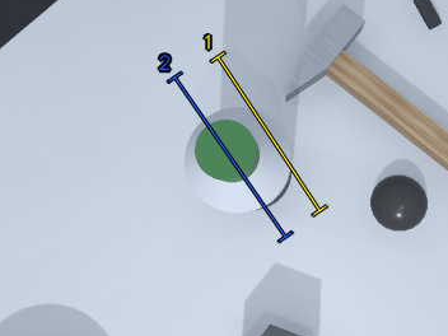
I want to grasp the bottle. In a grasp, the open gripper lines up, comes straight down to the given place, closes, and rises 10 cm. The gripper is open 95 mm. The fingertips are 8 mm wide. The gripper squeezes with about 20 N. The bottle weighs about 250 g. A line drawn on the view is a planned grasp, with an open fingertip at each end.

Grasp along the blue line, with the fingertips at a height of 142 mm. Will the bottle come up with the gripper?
Yes.
